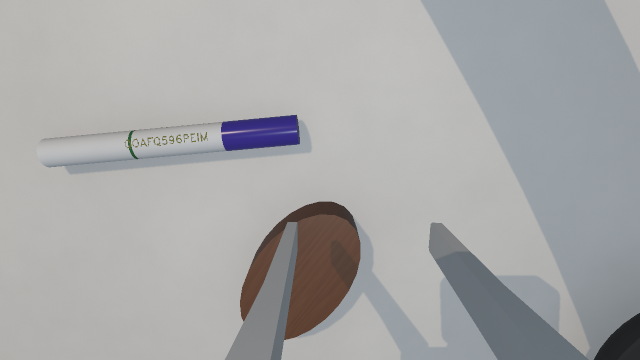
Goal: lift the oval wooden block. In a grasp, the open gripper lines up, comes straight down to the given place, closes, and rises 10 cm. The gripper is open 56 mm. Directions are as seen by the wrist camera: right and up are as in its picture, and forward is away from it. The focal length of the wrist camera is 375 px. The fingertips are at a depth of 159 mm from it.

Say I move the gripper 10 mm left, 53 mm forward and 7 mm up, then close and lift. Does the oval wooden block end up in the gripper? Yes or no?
No
